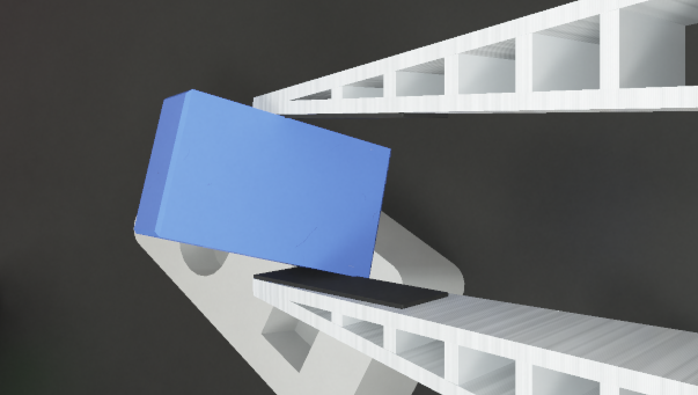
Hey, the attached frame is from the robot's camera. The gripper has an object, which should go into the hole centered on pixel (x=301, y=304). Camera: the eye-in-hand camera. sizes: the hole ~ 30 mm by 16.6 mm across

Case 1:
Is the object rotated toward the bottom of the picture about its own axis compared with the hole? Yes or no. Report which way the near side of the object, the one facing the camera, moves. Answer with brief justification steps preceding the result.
Across its tip, its midline runs from (353, 273) to (374, 155)
Matched to the hole, that would run from (340, 264) to (388, 160)
So it's rolled about 27° toward the top of the picture
Answer: No
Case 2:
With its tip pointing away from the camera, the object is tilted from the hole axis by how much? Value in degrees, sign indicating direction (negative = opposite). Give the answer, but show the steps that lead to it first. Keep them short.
Tip at (363, 213)
30 mm back along its center line: (241, 182)
If it were straight, that would be at (267, 207)
The difference has a component of 32.4 px further from the camera
At about 3.56 px/mm, that's 32.4 / 3.56 = 9.1 mm
Its rear end leans asin(9.1 / 30) = 18° that way, so its tip points nearer to the camera
Answer: -18
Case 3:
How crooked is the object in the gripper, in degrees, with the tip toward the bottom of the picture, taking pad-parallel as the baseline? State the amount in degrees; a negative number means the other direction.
15
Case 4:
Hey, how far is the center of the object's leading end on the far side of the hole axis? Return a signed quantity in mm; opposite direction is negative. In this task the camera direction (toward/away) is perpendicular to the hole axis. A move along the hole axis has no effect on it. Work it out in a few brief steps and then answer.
Tip at (363, 213), hole at (301, 304)
Gap along the axis ≈ 16.4 mm
Pushed straight in, it lands at (407, 215)
Its miss has a component of 106.8 px nearer to the camera
Scale that way ≈ 3.16 px/mm
Offset = 106.8 / 3.16 = 33.8 mm
Answer: -33.8
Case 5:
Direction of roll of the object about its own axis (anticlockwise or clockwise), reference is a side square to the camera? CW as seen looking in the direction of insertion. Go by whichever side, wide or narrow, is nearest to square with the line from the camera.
Anticlockwise
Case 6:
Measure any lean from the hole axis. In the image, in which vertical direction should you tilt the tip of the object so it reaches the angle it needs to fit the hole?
Up
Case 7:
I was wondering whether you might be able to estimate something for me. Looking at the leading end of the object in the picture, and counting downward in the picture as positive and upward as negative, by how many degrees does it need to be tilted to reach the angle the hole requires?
-11°
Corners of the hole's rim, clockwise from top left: (304, 237), (346, 273), (299, 373), (260, 333)
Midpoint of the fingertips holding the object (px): (277, 194)
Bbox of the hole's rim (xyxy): [260, 237, 346, 373]
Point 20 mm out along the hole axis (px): (245, 308)
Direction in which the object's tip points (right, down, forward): [0.85, 0.26, 0.45]
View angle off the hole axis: 43 degrees
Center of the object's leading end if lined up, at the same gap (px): (256, 308)
